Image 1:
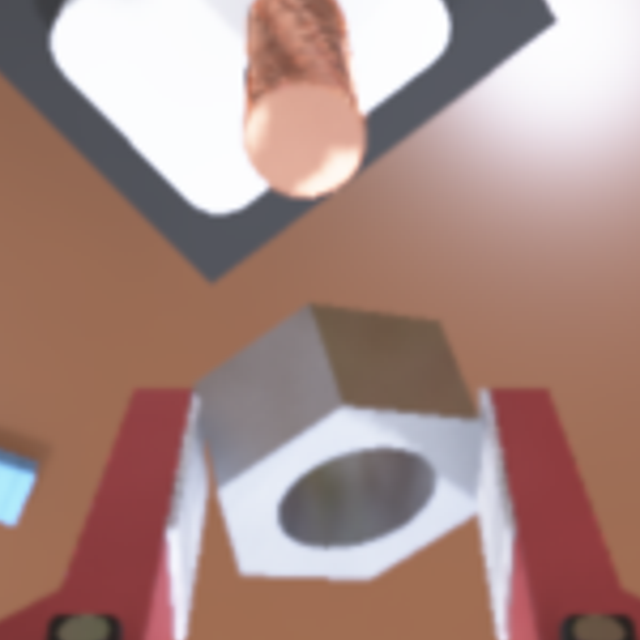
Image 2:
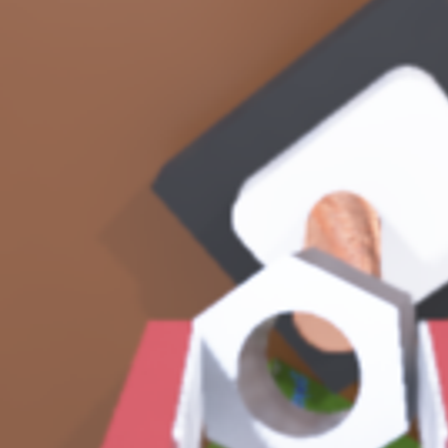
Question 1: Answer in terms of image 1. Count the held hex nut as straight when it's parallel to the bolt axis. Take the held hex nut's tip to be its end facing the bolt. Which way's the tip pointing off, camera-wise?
Toward the camera.
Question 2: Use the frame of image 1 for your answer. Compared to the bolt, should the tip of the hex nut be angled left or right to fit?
Right.
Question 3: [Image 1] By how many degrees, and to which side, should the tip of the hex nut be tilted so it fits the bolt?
11° to the right
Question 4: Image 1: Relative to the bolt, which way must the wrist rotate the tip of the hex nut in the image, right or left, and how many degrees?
Right, 11 degrees
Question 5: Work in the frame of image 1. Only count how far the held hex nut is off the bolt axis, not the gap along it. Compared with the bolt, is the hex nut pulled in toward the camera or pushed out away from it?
Pushed out
